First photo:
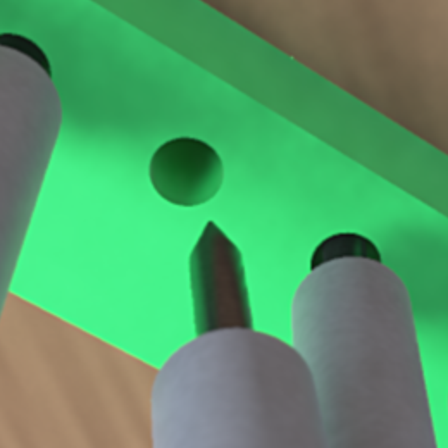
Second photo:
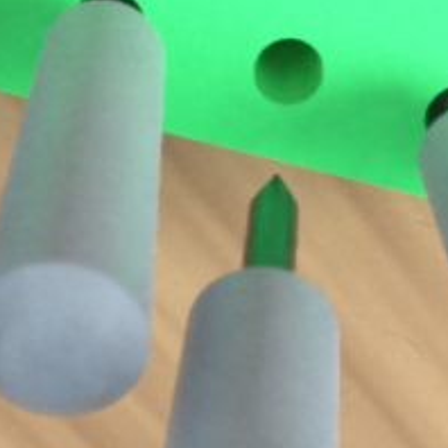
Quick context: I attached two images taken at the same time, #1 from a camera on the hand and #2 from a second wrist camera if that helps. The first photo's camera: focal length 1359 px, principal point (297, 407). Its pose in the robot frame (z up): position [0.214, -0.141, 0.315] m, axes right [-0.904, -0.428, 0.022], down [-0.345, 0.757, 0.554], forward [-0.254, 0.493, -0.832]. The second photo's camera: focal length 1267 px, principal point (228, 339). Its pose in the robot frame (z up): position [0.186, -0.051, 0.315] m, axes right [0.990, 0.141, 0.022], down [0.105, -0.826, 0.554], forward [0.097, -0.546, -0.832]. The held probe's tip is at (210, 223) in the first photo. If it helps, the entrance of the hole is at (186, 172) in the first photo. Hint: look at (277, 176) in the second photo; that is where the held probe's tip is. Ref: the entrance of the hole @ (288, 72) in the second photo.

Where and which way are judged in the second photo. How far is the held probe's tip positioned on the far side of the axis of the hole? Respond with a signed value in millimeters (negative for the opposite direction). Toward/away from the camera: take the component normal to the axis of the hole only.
3
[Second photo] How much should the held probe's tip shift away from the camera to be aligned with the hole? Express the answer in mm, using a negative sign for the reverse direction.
-3
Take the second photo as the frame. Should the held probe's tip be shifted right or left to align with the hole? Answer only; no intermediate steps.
right
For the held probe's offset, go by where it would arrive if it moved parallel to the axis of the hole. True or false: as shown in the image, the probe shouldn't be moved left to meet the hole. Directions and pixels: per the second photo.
True
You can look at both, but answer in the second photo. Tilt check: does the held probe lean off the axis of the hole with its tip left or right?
right
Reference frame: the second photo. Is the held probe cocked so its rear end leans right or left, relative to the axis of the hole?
left
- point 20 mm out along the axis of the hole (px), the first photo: (174, 282)
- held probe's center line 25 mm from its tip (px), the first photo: (235, 411)
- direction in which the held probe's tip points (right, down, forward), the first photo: [-0.11, -0.57, 0.81]
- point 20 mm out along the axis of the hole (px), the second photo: (304, 168)
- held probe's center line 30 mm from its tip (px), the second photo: (257, 388)
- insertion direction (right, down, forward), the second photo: [-0.02, -0.55, 0.83]
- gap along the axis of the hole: 15 mm
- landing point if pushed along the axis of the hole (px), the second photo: (268, 103)
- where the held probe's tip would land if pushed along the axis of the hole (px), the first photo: (216, 145)
